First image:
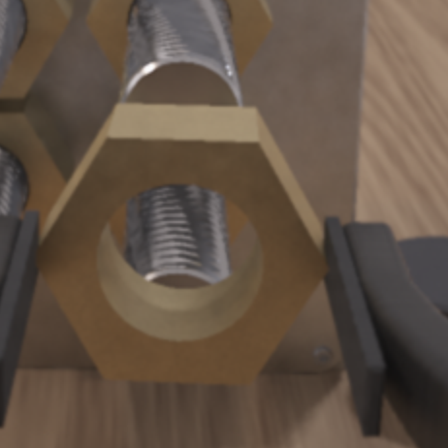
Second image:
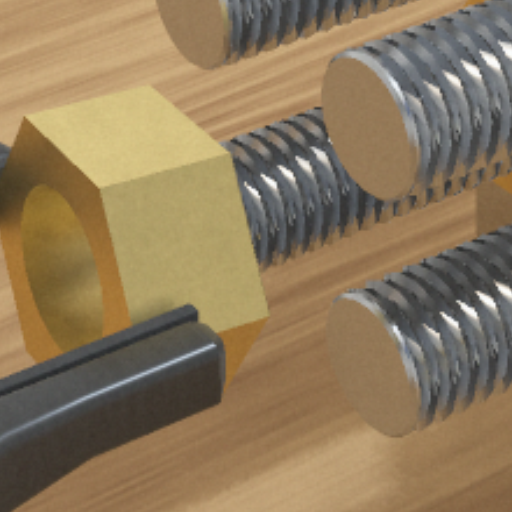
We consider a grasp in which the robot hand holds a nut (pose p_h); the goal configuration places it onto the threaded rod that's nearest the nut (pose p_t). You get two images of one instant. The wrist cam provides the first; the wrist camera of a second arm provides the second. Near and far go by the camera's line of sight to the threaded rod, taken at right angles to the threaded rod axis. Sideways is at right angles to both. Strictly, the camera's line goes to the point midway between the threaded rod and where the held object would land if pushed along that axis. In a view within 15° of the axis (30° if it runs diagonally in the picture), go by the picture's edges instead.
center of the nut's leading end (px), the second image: (187, 237)
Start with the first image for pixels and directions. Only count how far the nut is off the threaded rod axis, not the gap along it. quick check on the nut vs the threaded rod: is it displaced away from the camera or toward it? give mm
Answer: away from the camera, 5.7 mm
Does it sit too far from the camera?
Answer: Yes.
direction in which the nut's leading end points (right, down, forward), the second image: [0.89, -0.15, 0.43]
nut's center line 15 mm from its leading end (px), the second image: (76, 269)
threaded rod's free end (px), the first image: (181, 117)
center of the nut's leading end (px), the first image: (183, 218)
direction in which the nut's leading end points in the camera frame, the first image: [0.06, -0.22, 0.97]
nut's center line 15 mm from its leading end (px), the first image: (180, 257)
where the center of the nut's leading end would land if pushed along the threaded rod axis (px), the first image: (182, 152)
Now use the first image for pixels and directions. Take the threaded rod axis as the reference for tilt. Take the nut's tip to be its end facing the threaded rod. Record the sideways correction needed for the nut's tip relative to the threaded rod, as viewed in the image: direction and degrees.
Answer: Left, 2°
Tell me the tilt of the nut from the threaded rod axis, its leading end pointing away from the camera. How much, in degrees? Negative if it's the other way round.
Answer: 4
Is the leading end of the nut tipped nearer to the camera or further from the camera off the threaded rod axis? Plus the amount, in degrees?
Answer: further, 4 deg
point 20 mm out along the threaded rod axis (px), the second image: (229, 178)
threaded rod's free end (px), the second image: (364, 127)
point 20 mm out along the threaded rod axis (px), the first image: (182, 163)
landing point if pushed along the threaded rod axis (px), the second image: (366, 168)
